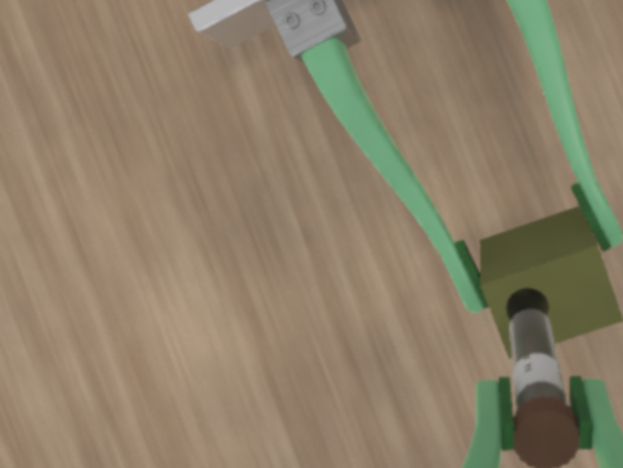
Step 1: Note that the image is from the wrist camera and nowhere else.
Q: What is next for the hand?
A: It's lined up and straight, so push it straight in.
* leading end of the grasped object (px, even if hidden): (530, 326)
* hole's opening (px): (527, 308)
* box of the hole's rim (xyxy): [505, 287, 549, 328]
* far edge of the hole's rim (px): (530, 327)
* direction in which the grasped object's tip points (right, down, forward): [0.01, -0.27, 0.96]
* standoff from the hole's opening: 11.7 mm
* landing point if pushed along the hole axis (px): (527, 308)
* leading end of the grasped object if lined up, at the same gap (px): (530, 326)
